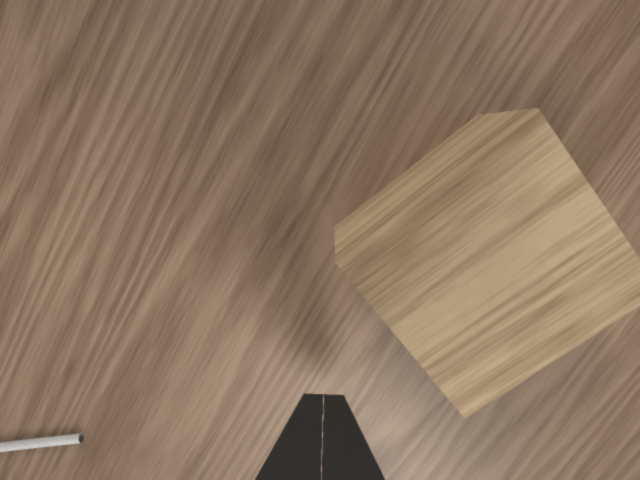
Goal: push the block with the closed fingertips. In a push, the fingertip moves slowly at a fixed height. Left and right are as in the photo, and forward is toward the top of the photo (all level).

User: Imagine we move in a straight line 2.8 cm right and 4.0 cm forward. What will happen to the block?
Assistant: It slides along with almost no turn.

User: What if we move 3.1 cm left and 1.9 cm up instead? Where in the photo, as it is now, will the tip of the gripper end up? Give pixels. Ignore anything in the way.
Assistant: [202, 455]

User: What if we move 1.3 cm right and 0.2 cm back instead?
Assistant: [367, 420]
